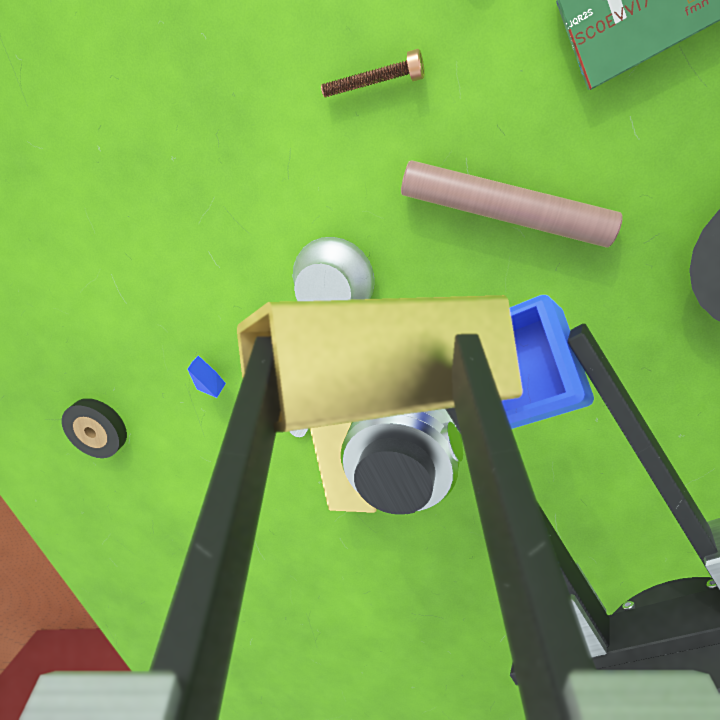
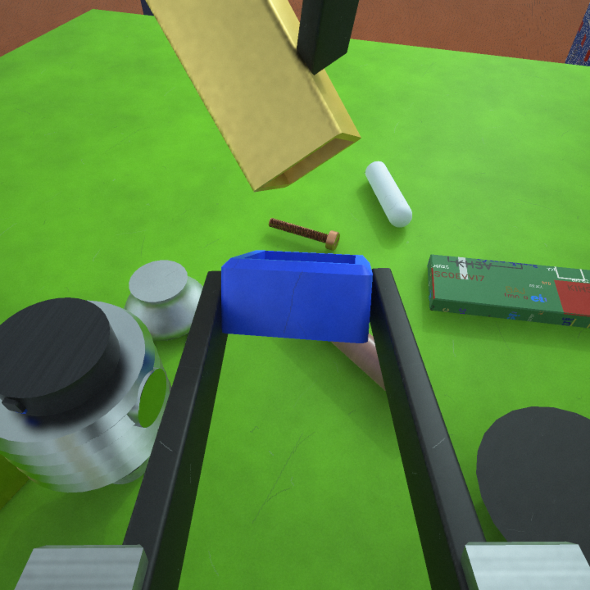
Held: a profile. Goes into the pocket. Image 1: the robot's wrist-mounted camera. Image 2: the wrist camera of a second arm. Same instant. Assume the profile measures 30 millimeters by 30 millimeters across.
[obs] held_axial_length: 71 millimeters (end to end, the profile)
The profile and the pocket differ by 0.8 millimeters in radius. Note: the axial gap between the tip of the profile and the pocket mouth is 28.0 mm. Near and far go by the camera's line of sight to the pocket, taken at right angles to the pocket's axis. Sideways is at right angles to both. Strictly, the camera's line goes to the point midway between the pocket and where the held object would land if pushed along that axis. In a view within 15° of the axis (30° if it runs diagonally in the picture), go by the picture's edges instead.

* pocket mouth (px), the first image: (506, 363)
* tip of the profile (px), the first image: (481, 353)
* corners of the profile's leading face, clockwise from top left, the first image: (445, 315), (507, 293), (523, 397), (458, 404)
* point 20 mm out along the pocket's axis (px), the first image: (487, 356)
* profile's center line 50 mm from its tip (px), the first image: (335, 366)
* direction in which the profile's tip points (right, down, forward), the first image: [0.88, -0.08, 0.47]
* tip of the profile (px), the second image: (309, 163)
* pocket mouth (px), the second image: (304, 256)
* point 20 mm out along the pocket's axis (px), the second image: (307, 190)
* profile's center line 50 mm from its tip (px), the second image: (225, 10)
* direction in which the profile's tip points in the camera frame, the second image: [0.49, 0.87, 0.09]
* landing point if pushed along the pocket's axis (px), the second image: (305, 256)
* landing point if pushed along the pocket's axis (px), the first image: (508, 364)
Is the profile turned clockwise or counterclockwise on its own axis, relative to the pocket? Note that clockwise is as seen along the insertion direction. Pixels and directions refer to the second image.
clockwise
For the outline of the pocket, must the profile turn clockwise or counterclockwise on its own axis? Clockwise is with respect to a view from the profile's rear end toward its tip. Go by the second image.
counterclockwise
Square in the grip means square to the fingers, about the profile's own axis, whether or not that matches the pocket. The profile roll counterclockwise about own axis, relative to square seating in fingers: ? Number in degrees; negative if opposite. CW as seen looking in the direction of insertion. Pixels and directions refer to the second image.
15
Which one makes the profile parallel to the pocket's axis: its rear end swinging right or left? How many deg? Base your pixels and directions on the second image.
right, 32°
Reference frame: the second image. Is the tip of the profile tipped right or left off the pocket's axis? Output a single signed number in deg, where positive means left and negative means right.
-32
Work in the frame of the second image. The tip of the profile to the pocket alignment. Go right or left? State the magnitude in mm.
left, 0.4 mm
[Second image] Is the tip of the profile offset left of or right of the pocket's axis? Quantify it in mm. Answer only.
right, 0.4 mm
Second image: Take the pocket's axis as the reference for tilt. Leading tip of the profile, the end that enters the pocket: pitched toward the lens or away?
Toward the lens
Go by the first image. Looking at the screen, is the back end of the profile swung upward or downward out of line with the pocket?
downward
